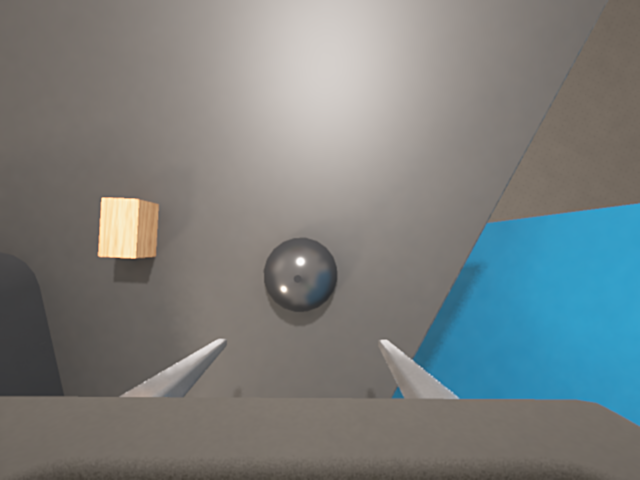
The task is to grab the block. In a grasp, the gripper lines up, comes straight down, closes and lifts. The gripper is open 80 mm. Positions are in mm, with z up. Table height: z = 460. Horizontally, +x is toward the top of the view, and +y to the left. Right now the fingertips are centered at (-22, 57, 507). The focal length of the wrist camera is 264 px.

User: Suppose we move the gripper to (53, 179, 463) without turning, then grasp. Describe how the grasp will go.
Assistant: It's held firmly, and lifts cleanly.
